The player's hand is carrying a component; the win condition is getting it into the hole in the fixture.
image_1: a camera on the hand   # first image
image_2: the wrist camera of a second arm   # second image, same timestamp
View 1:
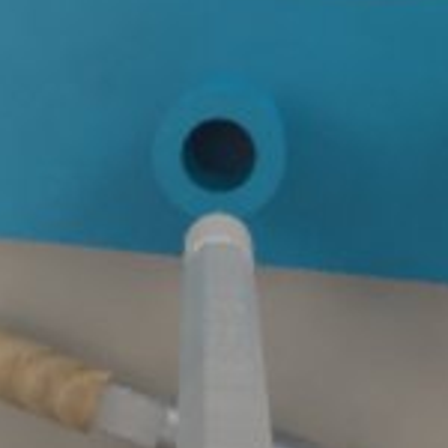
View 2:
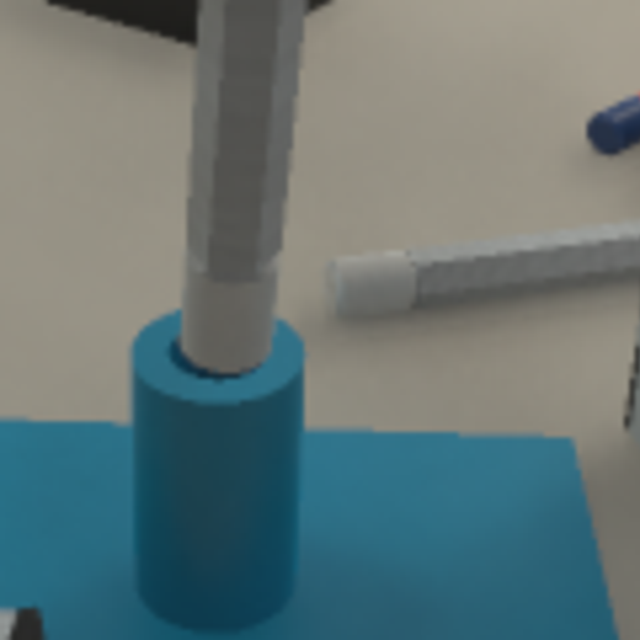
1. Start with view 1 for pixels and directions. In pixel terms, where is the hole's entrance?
(218, 155)
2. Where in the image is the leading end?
(218, 244)
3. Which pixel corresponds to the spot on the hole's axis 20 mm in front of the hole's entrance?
(213, 168)
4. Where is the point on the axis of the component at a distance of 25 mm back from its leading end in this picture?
(219, 294)
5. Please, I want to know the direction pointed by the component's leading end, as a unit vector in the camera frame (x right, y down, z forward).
[0.02, -0.24, 0.97]
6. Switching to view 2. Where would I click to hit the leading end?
(225, 348)
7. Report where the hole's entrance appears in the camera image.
(218, 351)
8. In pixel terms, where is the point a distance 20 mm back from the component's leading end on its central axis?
(236, 205)
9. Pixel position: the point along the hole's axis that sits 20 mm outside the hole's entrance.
(219, 208)
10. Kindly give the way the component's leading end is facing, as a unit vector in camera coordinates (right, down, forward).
[-0.09, 0.83, 0.56]
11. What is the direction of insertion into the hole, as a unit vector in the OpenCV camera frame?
[-0.03, 0.89, 0.45]
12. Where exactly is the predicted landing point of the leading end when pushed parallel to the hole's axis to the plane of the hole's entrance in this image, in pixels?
(224, 415)
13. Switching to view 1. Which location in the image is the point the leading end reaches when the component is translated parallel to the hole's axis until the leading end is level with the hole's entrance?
(220, 235)
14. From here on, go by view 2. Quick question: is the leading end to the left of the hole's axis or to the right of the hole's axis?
Right
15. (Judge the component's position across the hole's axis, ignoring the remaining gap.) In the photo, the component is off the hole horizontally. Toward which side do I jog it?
The left side
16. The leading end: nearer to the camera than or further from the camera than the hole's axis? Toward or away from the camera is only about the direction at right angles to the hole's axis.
Nearer
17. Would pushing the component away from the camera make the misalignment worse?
No
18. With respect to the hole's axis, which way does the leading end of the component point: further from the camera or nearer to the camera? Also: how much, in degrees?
8° further
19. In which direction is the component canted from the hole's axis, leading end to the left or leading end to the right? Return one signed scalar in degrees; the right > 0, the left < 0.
-3
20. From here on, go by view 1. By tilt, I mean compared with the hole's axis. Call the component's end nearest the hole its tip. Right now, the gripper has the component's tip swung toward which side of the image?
Left
